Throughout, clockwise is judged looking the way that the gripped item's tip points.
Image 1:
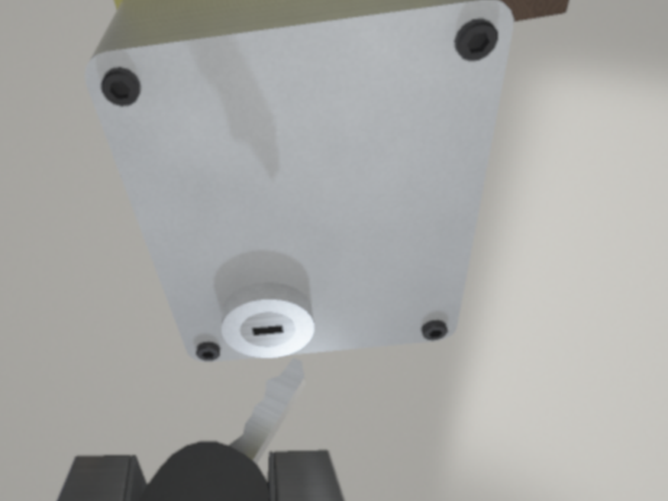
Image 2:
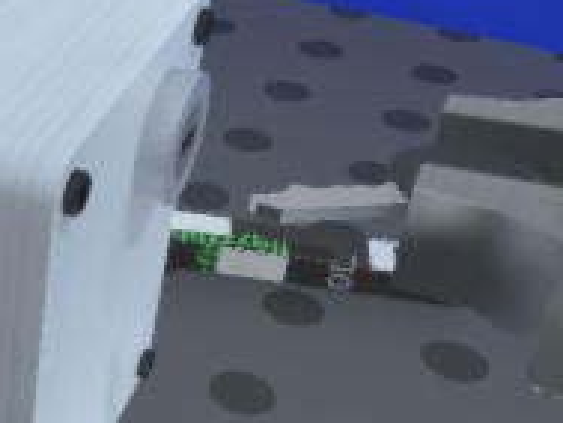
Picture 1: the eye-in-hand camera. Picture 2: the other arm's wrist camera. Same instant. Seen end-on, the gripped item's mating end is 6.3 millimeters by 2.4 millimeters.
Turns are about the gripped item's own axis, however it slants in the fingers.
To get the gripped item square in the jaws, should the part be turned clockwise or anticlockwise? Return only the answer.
clockwise
